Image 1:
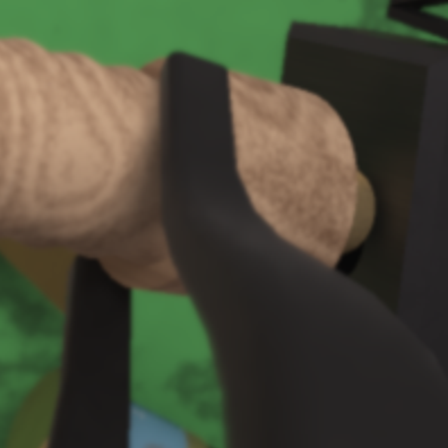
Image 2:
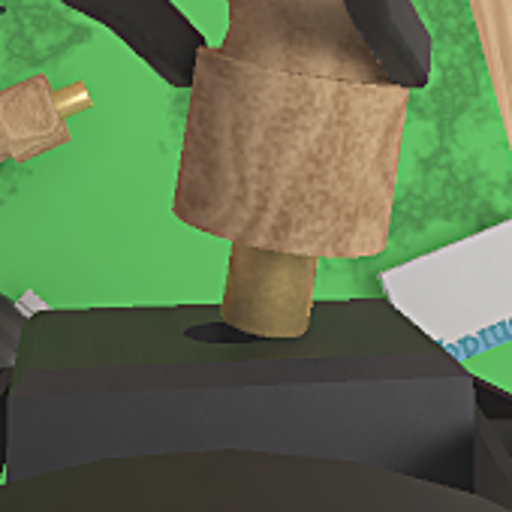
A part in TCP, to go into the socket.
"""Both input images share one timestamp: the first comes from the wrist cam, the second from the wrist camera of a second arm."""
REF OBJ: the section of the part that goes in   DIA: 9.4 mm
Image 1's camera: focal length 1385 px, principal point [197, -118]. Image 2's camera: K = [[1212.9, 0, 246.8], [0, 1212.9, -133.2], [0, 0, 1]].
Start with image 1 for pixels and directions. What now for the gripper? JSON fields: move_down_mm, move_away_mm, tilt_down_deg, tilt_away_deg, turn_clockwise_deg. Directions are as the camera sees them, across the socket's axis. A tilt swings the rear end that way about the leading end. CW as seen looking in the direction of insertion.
{"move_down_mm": 2.5, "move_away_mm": 3.5, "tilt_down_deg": 7, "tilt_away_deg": 7, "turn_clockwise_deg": 0}
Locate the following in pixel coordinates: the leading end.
[345, 210]
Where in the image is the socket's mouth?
[336, 233]
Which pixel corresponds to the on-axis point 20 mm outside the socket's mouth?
[188, 231]
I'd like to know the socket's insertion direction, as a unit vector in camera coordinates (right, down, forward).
[0.84, 0.14, 0.52]
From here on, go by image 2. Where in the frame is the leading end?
[263, 323]
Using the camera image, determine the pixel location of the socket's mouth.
[230, 332]
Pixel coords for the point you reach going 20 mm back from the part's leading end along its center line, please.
[292, 135]
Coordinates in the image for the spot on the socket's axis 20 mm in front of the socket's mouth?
[229, 143]
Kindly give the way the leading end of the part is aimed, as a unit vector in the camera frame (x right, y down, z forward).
[-0.16, 0.99, -0.07]
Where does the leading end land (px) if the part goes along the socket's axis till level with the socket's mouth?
[263, 337]
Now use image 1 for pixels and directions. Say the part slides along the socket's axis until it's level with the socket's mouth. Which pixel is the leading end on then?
[355, 210]
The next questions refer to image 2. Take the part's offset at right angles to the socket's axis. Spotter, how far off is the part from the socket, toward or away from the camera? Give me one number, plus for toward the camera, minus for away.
+2.4 mm
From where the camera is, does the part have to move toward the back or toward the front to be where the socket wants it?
back
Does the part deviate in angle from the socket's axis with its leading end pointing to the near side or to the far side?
far side
